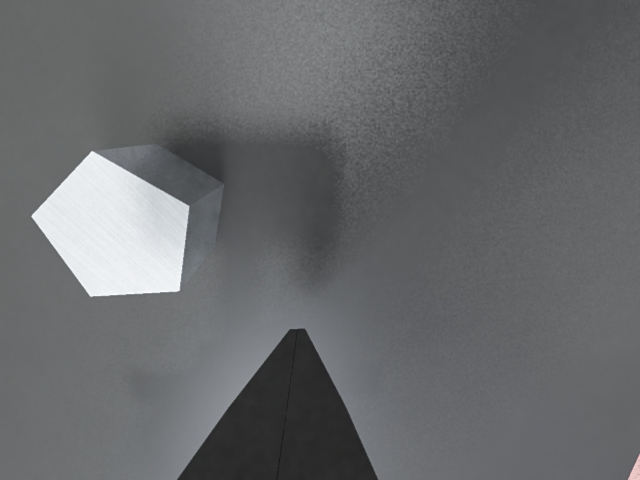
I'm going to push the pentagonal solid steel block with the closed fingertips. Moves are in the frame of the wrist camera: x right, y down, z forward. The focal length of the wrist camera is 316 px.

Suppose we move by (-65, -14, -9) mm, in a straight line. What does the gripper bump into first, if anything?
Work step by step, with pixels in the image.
Path of the gripper's tip: (298, 338) to (142, 312)
Height above the table: 18 mm to 21 mm
Nothing is in the way.
Answer: Nothing
